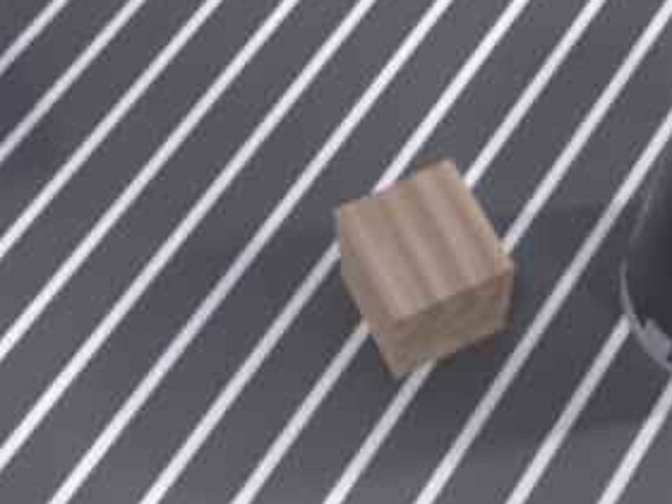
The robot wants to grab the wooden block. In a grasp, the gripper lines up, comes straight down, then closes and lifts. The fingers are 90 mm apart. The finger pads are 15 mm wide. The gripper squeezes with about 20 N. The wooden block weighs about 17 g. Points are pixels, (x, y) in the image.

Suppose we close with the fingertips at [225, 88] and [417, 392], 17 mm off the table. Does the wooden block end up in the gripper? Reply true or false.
false
